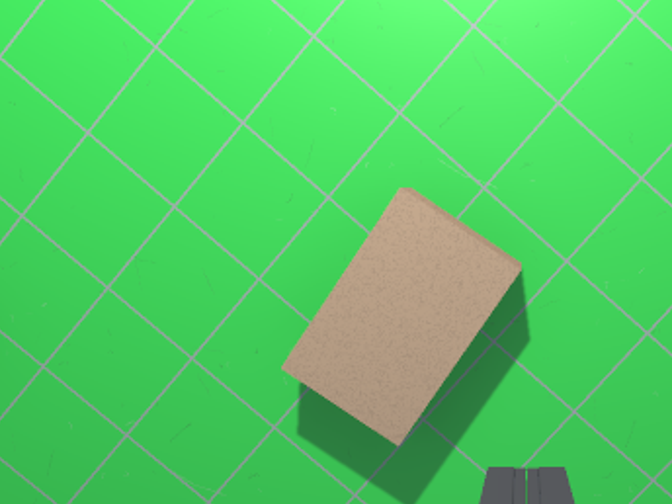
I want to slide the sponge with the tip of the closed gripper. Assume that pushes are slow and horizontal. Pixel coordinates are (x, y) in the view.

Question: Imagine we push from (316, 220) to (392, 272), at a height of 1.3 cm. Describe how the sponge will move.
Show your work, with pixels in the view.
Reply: In the view, it goes mostly right.
The center of mass is at (404, 313).
The push's line passes above the center of mass.
Pushing right, above the center of mass, turns it clockwise.
Answer: It slides, and turns clockwise by about 15° (seen from above).
